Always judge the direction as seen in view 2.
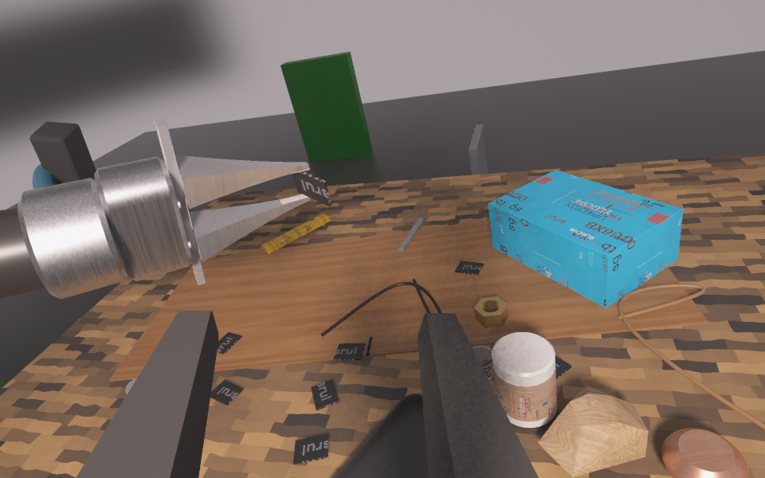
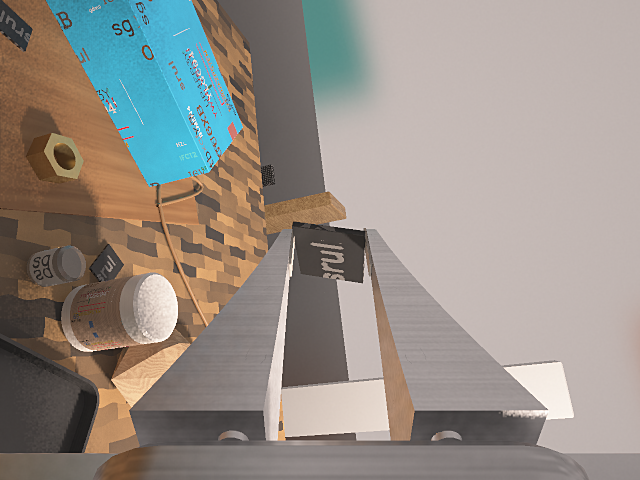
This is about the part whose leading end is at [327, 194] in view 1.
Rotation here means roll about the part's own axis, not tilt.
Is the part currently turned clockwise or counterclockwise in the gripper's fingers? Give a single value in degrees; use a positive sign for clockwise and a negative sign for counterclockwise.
12

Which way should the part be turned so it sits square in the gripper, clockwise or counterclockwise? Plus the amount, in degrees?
counterclockwise, 12°
